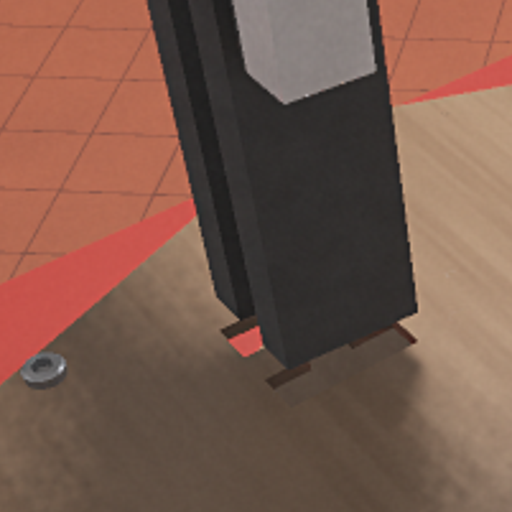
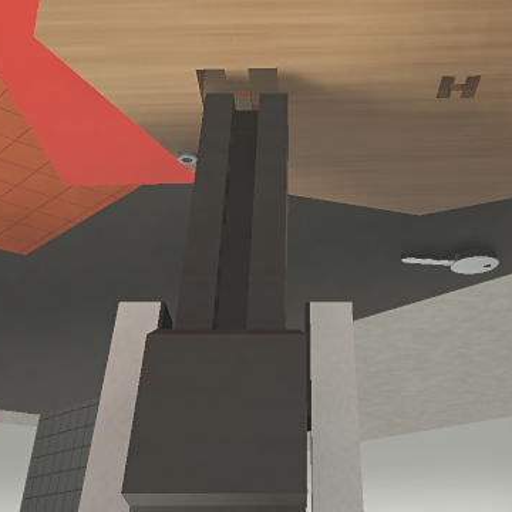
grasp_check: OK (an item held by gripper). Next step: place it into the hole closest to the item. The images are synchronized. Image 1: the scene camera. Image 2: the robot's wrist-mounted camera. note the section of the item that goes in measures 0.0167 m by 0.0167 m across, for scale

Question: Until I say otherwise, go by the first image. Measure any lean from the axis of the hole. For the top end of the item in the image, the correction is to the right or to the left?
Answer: left
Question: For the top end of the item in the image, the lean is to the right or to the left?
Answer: right
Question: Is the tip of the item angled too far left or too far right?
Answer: Too far left
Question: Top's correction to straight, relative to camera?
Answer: 3° toward the camera.
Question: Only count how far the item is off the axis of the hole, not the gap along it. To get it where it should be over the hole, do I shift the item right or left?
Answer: left
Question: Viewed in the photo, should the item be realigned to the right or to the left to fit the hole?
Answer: Left
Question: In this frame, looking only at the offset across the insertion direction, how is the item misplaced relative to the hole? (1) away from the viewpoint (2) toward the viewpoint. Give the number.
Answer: 2
